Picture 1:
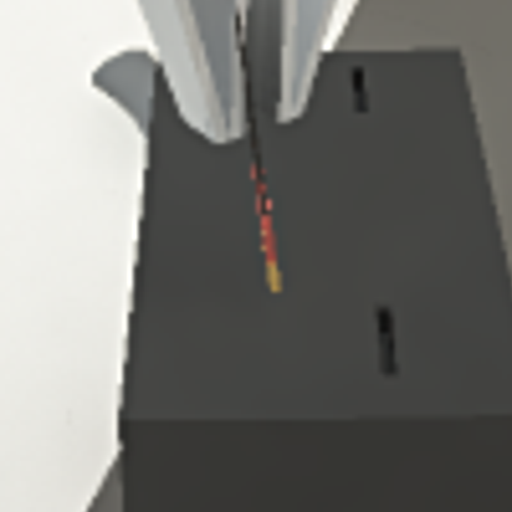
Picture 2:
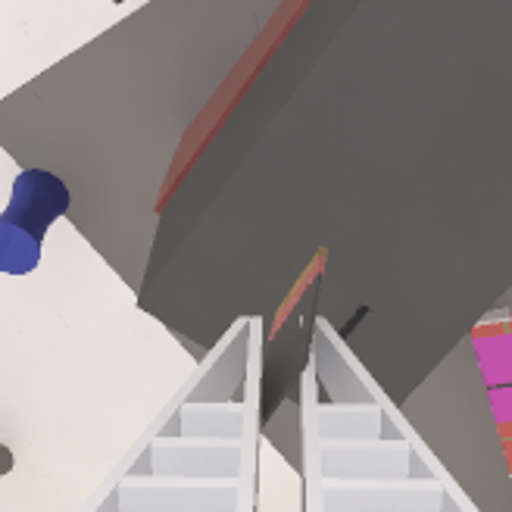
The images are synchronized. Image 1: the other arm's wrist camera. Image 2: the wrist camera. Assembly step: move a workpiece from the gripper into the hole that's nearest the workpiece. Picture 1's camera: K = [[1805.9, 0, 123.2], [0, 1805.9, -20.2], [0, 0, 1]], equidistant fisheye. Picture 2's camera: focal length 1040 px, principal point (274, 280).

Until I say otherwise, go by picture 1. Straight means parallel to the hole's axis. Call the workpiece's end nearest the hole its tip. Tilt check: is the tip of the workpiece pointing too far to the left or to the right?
right

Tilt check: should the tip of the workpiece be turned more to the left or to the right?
left

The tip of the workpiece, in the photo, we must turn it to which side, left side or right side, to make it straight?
left

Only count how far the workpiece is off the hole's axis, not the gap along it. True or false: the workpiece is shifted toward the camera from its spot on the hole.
False

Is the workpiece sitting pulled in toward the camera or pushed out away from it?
Pushed out away from the camera, 6.9 mm.

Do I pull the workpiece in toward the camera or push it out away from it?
Pull it in toward the camera, 6.9 mm.

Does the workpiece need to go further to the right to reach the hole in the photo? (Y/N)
Y

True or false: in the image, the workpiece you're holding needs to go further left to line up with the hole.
False

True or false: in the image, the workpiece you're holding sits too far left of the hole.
True

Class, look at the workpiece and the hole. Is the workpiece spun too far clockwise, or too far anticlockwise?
anticlockwise

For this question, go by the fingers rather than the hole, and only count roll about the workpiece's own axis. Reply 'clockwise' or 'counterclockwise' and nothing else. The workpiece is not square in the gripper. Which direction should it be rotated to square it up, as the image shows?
counterclockwise

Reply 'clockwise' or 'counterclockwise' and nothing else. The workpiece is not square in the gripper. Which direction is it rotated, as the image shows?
clockwise
